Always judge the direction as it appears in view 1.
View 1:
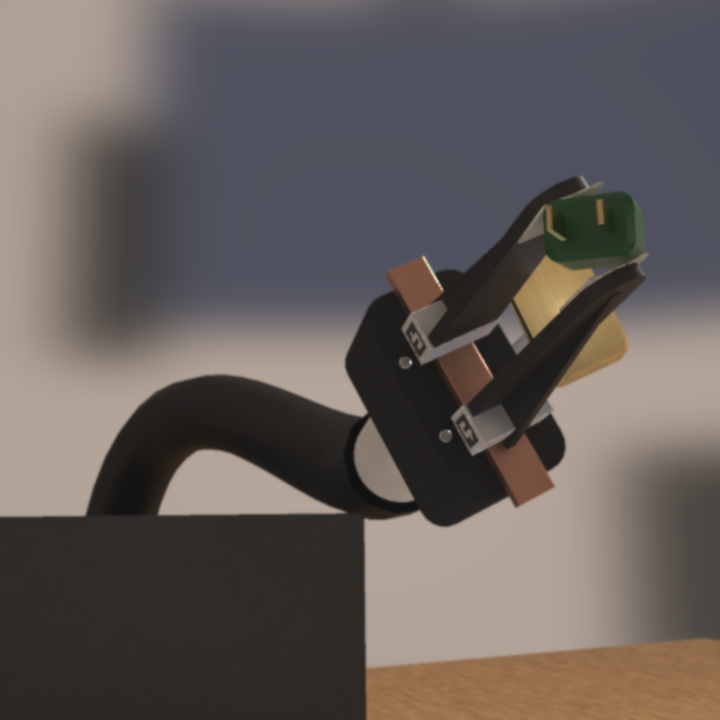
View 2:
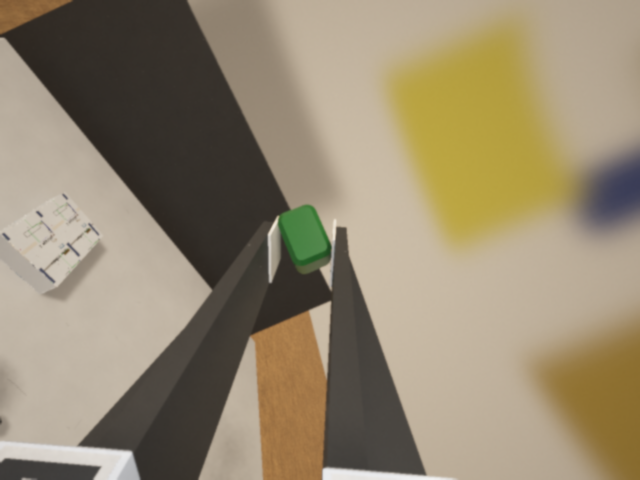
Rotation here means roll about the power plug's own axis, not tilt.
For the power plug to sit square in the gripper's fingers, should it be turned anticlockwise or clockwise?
Anticlockwise
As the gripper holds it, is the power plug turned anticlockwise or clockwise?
Clockwise
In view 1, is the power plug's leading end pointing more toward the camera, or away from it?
Toward
